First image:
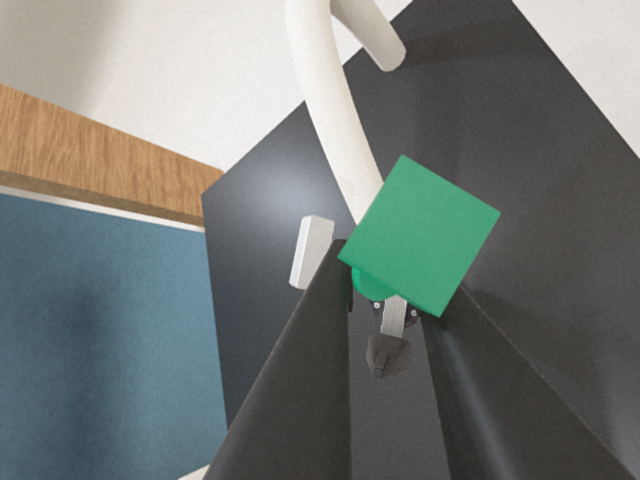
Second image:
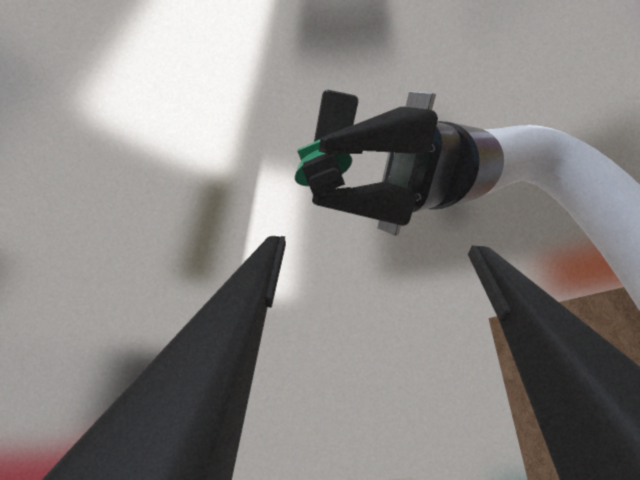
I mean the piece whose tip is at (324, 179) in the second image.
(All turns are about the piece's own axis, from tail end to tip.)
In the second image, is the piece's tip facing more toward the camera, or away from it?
Toward
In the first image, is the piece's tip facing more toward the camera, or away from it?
Away
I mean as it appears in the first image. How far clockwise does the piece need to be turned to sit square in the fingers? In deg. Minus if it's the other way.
-29.4
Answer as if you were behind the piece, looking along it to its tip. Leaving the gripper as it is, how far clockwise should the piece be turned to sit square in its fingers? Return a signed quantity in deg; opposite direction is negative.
-29.4
